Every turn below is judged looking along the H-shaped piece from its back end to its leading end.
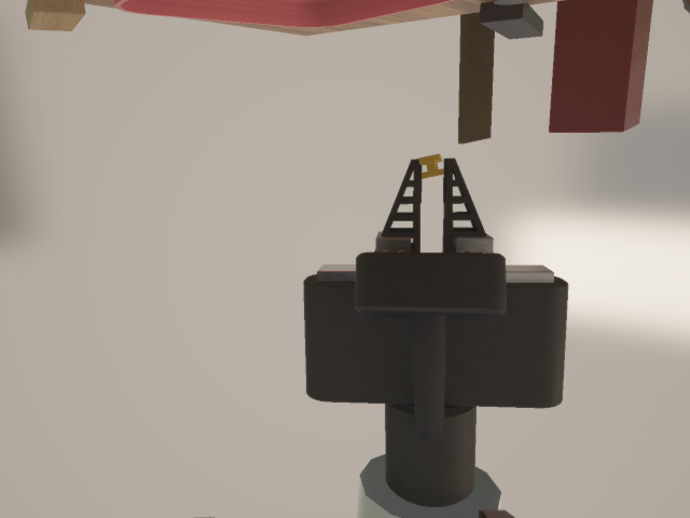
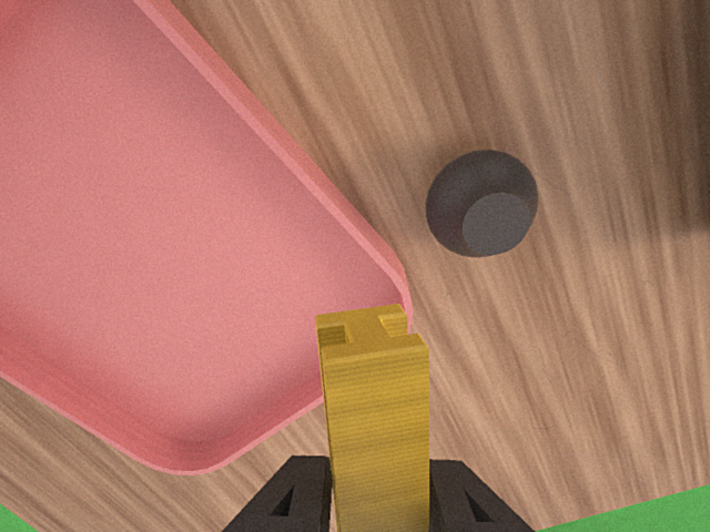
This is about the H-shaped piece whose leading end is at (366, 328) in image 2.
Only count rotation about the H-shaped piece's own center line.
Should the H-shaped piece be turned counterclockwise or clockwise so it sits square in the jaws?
Counterclockwise

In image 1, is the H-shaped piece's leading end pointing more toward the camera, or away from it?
Toward

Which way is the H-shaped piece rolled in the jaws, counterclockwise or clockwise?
Clockwise
